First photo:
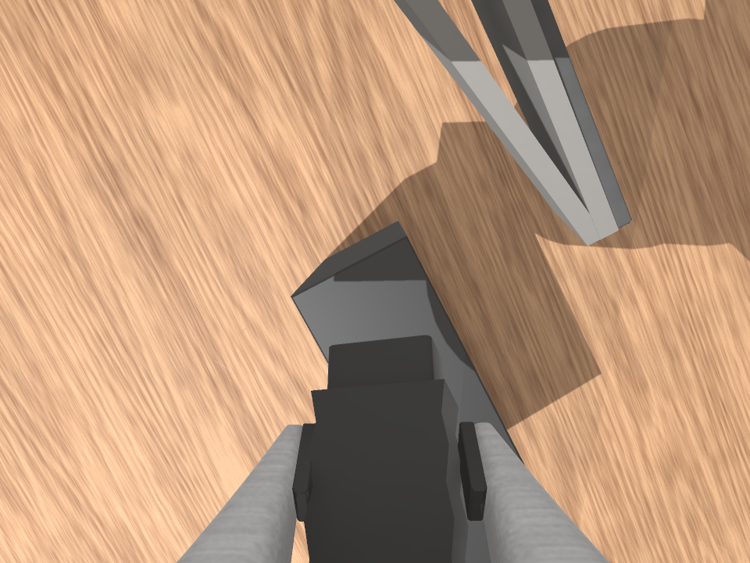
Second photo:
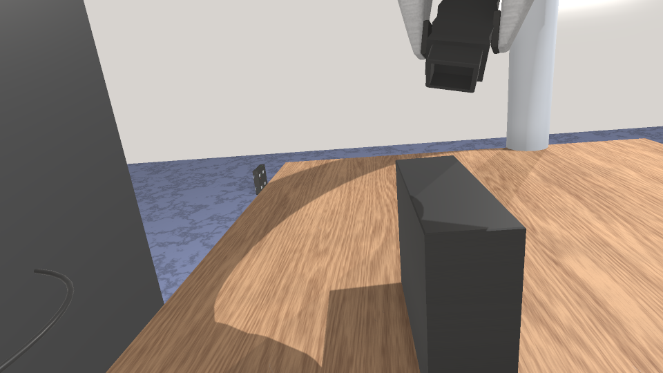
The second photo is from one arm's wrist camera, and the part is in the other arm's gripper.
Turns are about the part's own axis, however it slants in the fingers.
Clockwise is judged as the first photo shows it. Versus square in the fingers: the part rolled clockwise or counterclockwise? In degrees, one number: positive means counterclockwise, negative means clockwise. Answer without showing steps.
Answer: 14
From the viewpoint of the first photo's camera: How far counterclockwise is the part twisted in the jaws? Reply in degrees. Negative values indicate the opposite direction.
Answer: 14
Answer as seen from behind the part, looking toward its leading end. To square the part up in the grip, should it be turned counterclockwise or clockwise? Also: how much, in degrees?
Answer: Clockwise, 14 degrees
